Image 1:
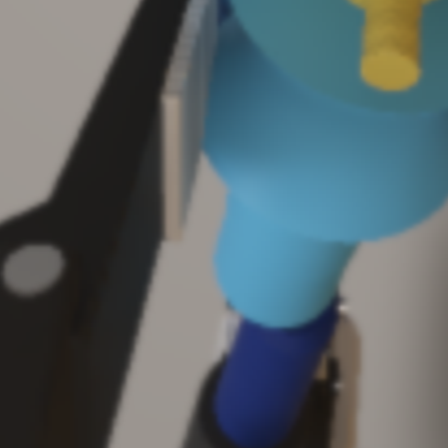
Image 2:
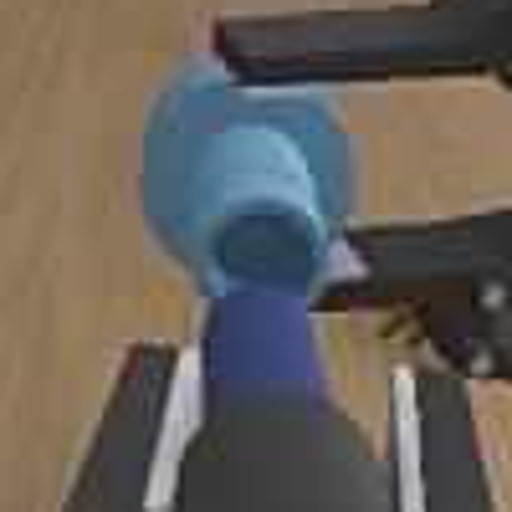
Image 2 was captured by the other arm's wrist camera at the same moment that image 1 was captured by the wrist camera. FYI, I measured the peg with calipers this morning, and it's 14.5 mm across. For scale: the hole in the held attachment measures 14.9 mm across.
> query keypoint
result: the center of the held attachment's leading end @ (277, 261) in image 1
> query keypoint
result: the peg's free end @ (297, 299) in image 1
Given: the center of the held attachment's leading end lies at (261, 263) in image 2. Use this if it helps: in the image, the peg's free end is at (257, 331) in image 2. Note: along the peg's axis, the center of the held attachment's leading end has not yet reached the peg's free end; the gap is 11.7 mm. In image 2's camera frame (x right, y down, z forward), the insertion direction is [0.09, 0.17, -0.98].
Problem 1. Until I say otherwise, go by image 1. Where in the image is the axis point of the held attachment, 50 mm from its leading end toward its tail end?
(350, 57)
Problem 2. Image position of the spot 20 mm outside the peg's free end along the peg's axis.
(322, 232)
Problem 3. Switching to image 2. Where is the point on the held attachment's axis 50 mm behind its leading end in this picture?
(246, 168)
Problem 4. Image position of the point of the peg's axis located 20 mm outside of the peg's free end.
(250, 278)
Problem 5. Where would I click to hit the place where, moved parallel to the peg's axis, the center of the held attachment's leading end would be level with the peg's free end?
(266, 294)
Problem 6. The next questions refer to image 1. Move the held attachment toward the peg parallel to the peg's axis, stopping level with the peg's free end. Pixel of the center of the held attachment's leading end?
(264, 299)
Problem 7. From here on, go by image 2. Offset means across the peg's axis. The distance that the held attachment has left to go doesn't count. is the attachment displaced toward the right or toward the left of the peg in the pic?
toward the right
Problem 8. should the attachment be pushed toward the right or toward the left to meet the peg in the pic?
toward the left
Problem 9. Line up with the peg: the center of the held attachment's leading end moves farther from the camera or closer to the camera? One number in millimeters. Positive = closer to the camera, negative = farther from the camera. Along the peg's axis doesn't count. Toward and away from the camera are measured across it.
-4.8
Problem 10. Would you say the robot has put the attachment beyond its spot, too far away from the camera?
No
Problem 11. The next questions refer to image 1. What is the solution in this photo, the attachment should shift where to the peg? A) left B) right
B
